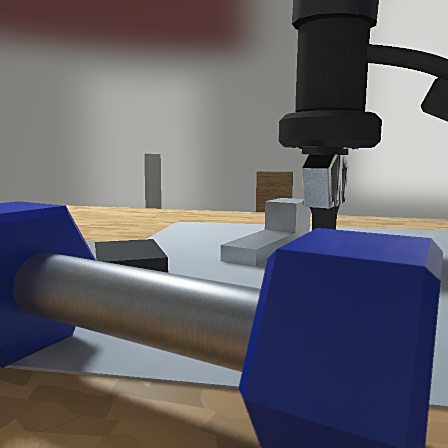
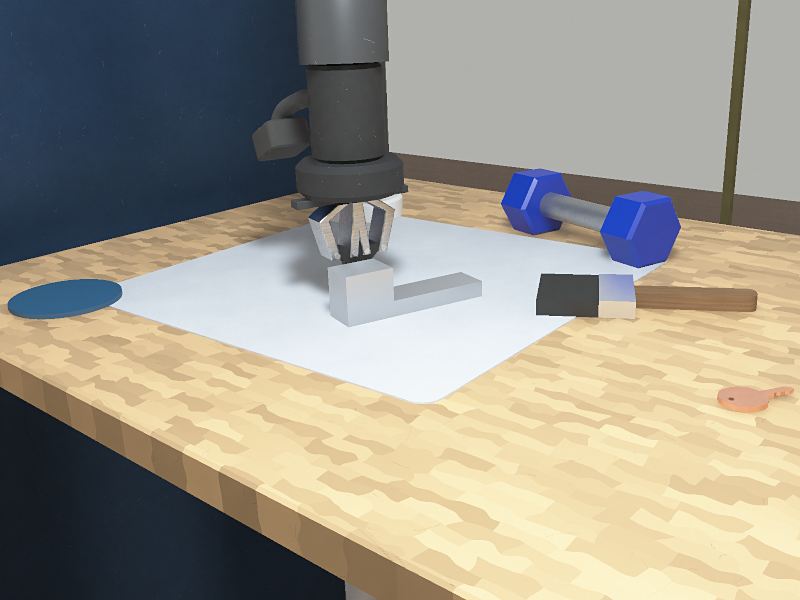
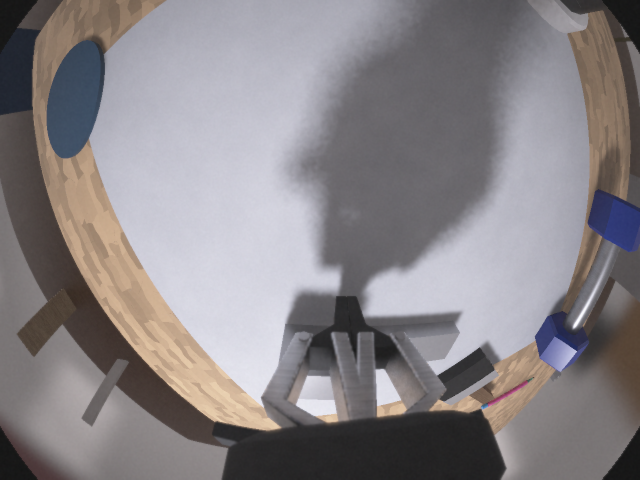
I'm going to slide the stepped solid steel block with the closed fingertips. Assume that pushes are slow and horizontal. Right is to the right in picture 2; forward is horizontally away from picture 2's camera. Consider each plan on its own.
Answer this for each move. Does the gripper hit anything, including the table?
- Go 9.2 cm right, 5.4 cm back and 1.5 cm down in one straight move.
Yes.
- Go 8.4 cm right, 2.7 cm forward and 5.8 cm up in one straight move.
No.
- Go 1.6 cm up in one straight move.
No.
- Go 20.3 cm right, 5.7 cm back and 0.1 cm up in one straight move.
Yes.
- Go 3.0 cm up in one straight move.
No.
